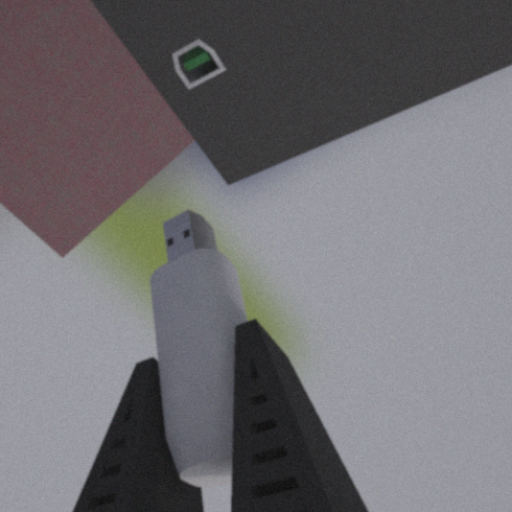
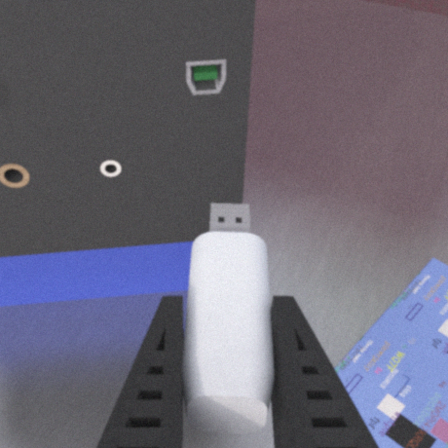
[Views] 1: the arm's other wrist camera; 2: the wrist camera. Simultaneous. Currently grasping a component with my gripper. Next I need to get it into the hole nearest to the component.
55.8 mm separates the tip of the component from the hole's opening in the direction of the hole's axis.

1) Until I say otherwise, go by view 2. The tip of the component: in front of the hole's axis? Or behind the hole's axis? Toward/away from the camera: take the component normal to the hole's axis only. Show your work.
View 2: tip at x=229, y=216, hole at x=206, y=77
View 1: tip at x=185, y=225, hole at x=196, y=63
Let g be the gap along the axis, d the offset away from view 2's camera, and s the offset to the right in view 2
s ≈ -1.1 mm
In view 2 it looks 28.7 mm out along the axis: 0.53 g + 0.85 d + 0.01 s = 28.7
In view 1 it looks 28.8 mm out along the axis: 0.52 g - 0.58 d + 0.63 s = 28.8
Solving: g = 55.7 mm, d = -0.9 mm
Answer: In front
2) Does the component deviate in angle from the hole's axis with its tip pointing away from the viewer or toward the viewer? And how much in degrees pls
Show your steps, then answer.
Tip at x=229, y=216
30 mm back along its center line: x=228, y=322
If it were straight, that would be at x=252, y=333
The difference has a component of 12.8 px toward the viewer
At about 3.14 px/mm, that's 12.8 / 3.14 = 4.1 mm
Its tail end leans asin(4.1 / 30) = 8° that way, so its tip points away from the viewer
Answer: 8° away
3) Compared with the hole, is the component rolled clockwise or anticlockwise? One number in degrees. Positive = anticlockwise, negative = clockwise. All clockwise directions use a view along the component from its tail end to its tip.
-1
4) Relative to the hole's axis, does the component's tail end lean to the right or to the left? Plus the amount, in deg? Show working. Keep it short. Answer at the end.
Tip at x=229, y=216
30 mm back along its center line: x=228, y=322
If it were straight, that would be at x=252, y=333
The difference has a component of 21.4 px to the left
At about 5.64 px/mm, that's 21.4 / 5.64 = 3.8 mm
Its tail end leans asin(3.8 / 30) = 7° that way, so its tip points to the right
Answer: 7° left
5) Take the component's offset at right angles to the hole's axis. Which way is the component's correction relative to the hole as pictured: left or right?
Right
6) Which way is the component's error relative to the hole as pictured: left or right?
Left
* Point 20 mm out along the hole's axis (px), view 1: x=191, y=112
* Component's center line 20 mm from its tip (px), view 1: x=198, y=310
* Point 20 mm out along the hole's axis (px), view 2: x=214, y=120
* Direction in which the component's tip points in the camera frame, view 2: [0.05, -0.68, 0.73]
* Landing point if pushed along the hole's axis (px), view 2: x=201, y=76
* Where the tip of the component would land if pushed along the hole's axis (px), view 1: x=201, y=63
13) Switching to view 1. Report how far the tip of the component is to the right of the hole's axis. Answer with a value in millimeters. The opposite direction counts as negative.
1.3
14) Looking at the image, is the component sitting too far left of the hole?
No
